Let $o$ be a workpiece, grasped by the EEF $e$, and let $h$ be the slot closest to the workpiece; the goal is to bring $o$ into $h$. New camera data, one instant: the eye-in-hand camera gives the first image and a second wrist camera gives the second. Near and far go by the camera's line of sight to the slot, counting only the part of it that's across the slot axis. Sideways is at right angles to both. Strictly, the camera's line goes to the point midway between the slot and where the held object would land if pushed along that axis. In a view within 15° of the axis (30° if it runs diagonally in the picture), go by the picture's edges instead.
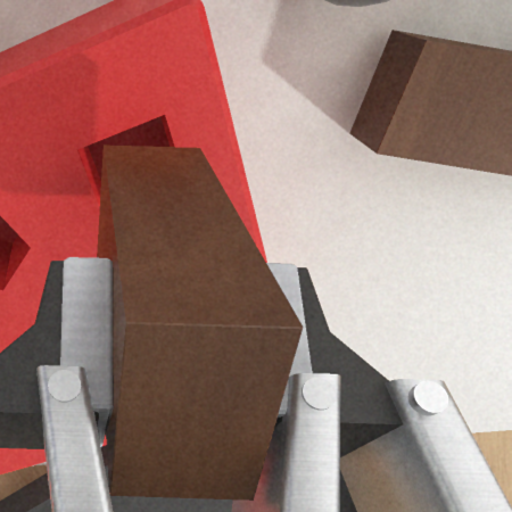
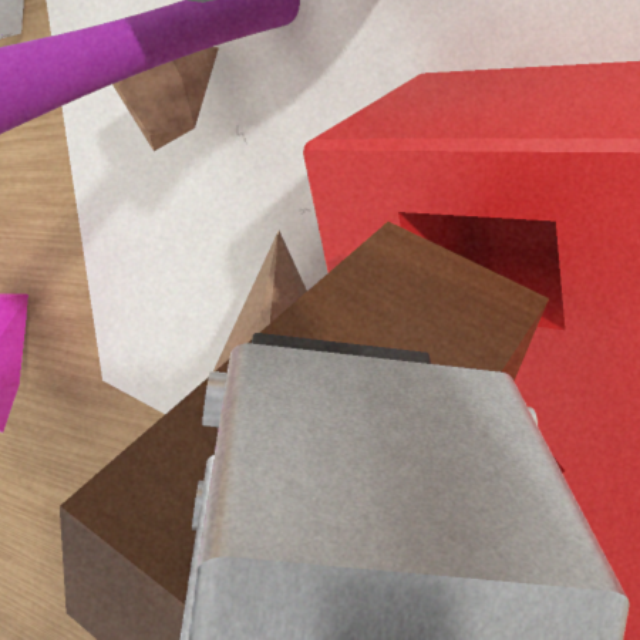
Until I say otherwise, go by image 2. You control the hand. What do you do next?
Turn the workpiece 23° counterclockwise, as seen from its rear end. Then slide it straight in.
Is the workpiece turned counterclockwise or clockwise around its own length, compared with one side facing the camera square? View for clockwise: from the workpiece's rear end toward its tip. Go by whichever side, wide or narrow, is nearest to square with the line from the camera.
counterclockwise
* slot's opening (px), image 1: (140, 191)
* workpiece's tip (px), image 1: (144, 211)
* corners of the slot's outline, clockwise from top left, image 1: (77, 149), (165, 114), (200, 229), (119, 258)
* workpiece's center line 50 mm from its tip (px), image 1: (174, 331)
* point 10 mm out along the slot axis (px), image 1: (144, 206)
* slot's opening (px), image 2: (479, 269)
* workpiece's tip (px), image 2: (450, 304)
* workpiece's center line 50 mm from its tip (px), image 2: (283, 503)
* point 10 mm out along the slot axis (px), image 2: (457, 295)
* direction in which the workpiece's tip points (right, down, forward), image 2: [0.53, -0.40, 0.74]
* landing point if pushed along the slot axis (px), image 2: (479, 270)
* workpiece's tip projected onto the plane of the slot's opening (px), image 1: (140, 191)
